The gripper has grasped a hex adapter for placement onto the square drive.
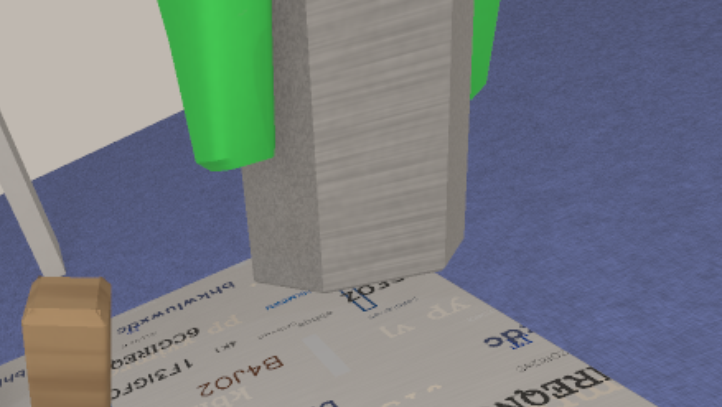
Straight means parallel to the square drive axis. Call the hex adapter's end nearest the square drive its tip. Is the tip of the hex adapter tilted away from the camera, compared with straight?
No

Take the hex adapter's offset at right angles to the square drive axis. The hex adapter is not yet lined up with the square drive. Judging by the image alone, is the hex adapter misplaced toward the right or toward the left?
Toward the right

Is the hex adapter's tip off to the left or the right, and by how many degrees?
The right, 16°

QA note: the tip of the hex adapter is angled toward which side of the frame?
Right

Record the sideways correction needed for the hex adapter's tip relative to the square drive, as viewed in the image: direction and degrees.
Left, 16°
